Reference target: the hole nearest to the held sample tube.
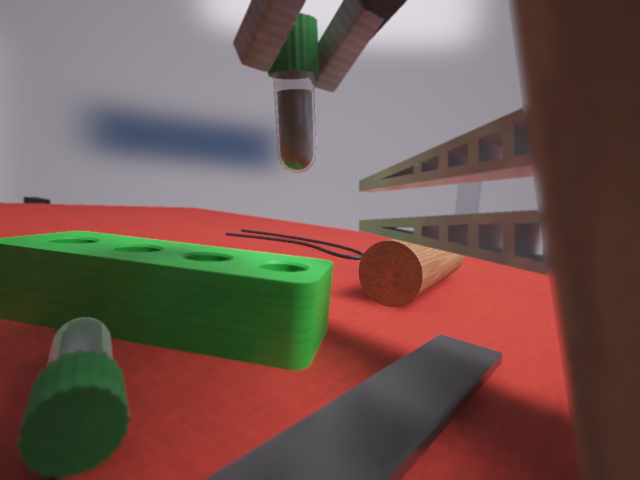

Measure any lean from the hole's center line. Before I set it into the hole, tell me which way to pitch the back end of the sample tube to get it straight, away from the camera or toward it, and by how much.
Away from the camera by 6°

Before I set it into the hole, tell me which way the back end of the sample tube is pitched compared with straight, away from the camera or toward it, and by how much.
Toward the camera by 6°

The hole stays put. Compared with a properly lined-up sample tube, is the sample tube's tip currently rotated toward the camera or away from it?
The tip is rotated 6° away from the camera.

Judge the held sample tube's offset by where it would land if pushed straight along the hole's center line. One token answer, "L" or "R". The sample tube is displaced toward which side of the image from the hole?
R

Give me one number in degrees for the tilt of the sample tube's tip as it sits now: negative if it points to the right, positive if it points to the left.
-7°
